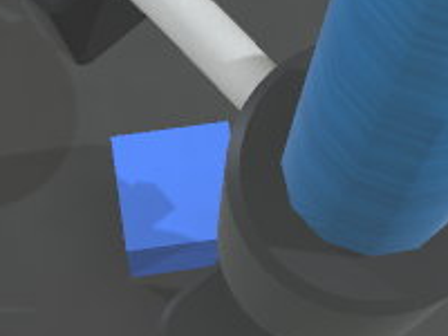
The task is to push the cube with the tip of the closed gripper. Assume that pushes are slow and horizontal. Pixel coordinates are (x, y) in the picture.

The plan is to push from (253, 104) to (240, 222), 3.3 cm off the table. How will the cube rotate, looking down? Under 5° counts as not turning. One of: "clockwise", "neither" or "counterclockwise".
clockwise
